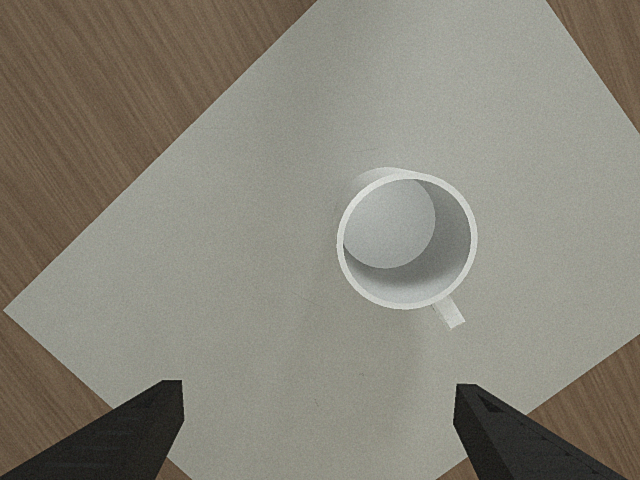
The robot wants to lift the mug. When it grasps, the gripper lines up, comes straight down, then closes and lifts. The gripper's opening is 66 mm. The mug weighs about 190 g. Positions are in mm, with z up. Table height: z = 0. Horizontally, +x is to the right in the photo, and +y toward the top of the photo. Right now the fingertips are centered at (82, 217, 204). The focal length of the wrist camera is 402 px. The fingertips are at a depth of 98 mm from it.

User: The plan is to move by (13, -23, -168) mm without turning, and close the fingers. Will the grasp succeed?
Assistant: No.

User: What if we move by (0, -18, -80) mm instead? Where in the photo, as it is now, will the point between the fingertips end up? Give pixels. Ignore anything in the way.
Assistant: (320, 328)

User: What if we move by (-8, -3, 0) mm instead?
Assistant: (285, 414)

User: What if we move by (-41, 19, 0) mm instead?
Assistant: (144, 329)

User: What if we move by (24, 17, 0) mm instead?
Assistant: (422, 339)

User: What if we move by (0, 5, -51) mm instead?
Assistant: (319, 304)

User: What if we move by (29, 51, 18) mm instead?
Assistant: (482, 200)

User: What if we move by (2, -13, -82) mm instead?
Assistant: (323, 316)
